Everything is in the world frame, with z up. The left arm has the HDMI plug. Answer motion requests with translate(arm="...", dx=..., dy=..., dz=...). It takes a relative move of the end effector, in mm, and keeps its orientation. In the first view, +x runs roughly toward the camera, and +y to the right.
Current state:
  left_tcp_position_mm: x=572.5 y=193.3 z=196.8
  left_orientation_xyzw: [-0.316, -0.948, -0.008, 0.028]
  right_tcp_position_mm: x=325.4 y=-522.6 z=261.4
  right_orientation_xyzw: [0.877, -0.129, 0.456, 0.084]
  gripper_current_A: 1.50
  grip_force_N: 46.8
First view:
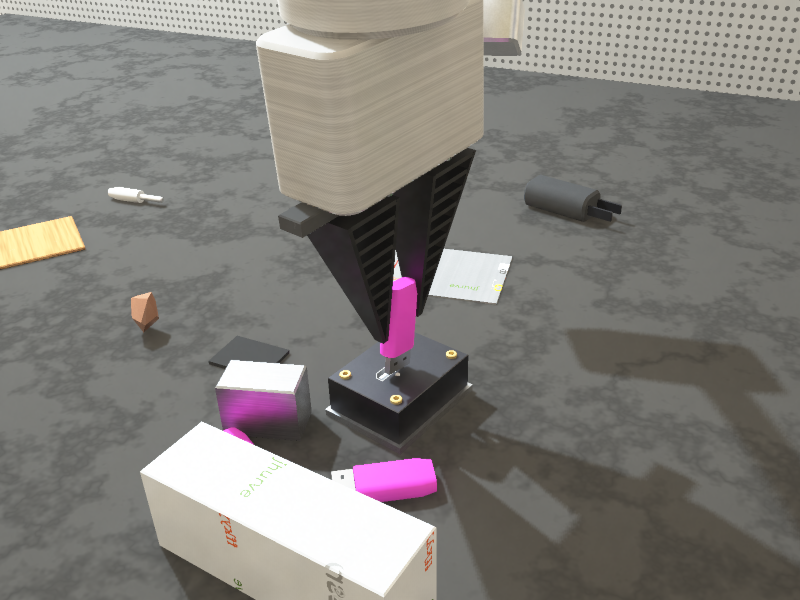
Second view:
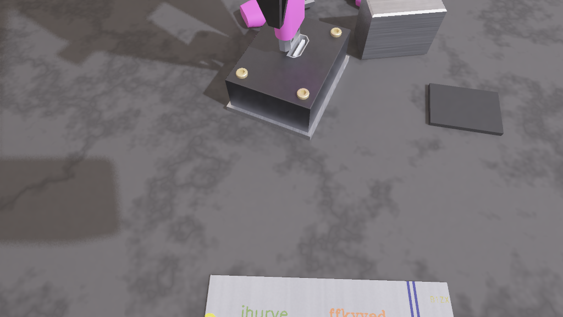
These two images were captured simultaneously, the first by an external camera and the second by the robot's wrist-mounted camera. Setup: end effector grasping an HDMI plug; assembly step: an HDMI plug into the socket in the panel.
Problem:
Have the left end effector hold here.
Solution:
translate(arm="left", dx=0.0, dy=0.0, dz=0.0)

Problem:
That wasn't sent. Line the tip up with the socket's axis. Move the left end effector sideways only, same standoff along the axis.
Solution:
translate(arm="left", dx=-1.5, dy=-3.4, dz=0.0)
